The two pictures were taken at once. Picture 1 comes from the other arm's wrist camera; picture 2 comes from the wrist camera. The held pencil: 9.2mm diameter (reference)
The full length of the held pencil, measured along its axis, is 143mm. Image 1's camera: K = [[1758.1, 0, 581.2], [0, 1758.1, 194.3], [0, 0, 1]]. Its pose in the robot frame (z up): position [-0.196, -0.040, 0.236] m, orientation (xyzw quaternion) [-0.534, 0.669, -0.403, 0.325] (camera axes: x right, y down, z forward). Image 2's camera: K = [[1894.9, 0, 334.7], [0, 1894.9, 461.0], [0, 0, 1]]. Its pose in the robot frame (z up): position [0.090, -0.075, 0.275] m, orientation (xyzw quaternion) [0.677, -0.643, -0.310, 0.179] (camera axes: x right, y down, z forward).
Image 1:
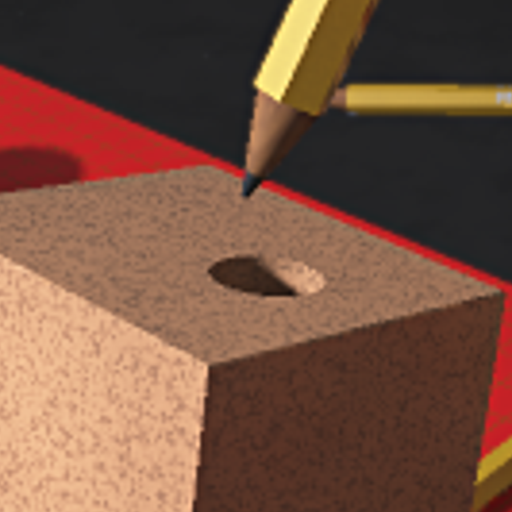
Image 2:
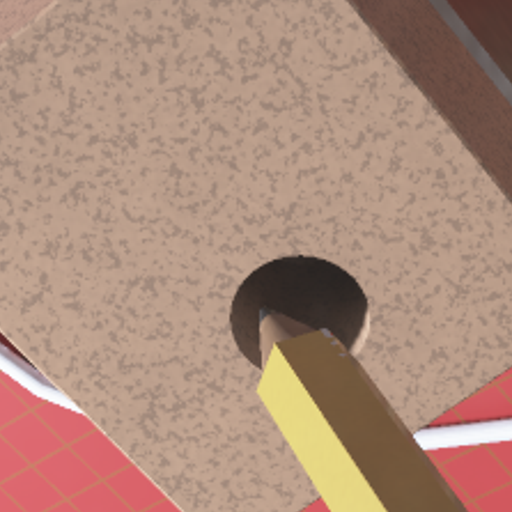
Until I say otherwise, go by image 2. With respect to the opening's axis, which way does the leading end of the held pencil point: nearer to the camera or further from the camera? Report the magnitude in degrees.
Further, 1°
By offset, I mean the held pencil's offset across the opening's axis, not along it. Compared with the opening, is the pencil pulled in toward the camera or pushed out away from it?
Pulled in
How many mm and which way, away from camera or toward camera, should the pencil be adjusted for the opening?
4.7 mm away from the camera.
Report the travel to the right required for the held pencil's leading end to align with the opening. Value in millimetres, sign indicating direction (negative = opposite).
3.3
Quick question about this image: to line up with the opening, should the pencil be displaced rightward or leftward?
It should be displaced rightward.
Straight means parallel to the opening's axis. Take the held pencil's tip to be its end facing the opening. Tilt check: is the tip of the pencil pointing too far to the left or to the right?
left
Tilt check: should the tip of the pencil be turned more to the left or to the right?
right
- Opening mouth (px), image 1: [267, 276]
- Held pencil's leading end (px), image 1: [244, 196]
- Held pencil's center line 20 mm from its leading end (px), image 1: [316, 43]
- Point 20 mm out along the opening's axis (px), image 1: [287, 109]
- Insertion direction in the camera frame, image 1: [-0.16, 0.95, 0.27]
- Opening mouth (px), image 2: [300, 319]
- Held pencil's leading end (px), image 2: [264, 311]
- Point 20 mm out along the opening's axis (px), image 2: [299, 424]
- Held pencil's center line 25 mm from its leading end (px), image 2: [353, 444]
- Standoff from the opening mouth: 7.8 mm
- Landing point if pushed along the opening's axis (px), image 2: [265, 274]
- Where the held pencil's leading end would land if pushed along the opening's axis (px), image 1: [237, 259]
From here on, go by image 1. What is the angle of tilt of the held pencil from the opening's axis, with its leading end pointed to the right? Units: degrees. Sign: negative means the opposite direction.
-17
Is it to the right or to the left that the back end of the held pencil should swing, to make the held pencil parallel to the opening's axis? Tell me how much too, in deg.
Left, 17°
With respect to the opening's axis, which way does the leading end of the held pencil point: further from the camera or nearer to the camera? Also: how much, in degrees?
Nearer, 2°
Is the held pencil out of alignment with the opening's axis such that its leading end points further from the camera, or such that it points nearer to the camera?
Nearer
